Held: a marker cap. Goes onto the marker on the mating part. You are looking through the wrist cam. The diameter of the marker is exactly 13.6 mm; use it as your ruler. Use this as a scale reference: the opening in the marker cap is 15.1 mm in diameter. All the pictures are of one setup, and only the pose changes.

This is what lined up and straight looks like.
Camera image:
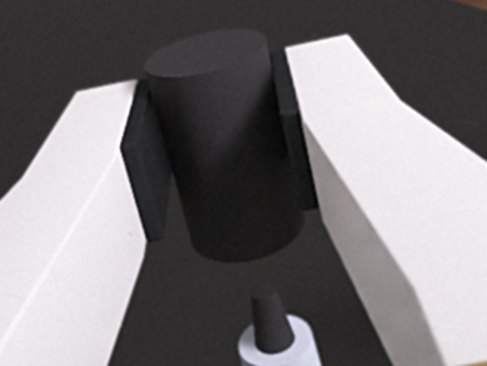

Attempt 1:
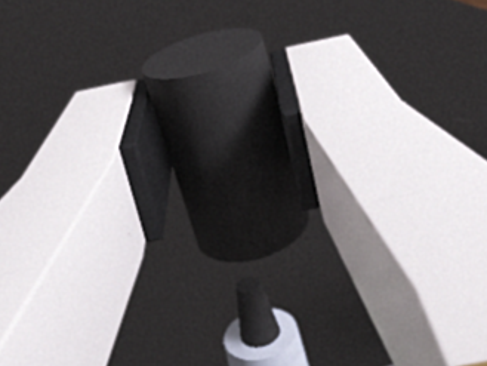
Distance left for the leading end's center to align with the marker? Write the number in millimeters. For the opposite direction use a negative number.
2.9

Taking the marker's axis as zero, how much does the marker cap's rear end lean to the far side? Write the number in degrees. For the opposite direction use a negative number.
0

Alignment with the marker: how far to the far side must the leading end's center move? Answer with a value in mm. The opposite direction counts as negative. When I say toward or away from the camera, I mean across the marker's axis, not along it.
0.9
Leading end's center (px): (253, 227)
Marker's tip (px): (248, 284)
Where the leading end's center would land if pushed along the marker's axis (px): (266, 283)

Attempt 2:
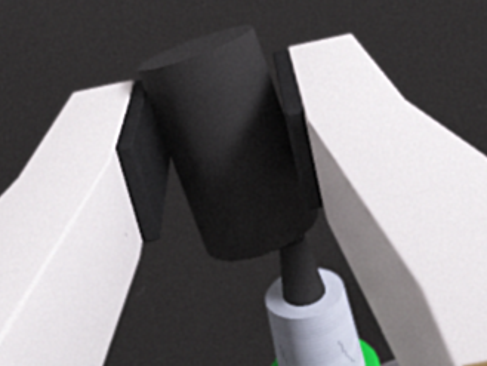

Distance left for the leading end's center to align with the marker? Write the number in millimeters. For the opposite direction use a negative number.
-3.9

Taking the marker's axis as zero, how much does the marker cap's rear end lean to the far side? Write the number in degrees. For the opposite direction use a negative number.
9

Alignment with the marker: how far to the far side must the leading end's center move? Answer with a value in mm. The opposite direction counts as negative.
-1.3
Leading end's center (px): (262, 230)
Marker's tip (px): (291, 238)
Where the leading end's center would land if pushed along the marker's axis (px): (265, 240)

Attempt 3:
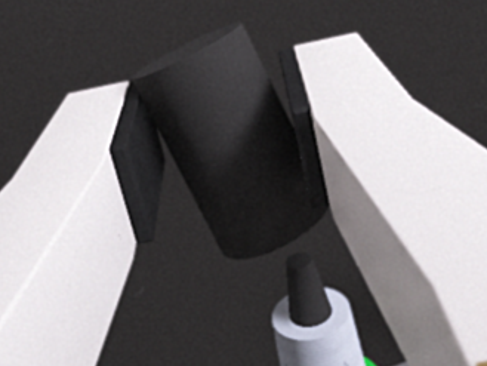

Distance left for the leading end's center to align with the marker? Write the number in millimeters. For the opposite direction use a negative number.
-2.2

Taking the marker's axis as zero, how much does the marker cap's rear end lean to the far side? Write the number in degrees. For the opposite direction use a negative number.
11

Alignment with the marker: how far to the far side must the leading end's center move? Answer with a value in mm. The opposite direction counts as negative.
-1.4
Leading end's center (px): (275, 225)
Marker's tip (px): (298, 260)
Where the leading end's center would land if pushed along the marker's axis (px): (283, 258)

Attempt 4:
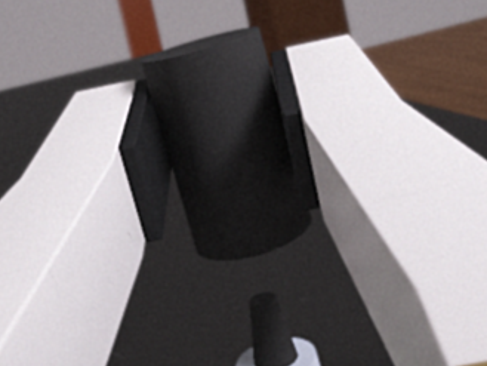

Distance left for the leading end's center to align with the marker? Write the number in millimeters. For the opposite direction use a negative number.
0.8

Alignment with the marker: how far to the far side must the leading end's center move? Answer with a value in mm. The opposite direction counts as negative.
-2.3
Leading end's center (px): (253, 234)
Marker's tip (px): (262, 298)
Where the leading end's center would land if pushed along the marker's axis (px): (266, 291)
